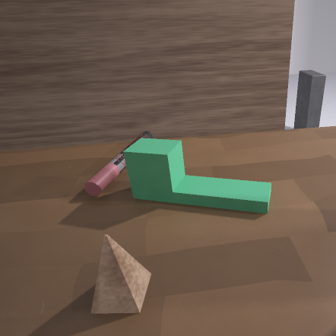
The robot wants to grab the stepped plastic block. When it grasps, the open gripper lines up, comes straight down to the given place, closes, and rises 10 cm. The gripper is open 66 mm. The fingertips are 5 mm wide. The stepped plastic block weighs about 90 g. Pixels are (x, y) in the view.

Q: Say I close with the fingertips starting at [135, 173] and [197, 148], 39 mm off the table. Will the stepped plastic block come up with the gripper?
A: No
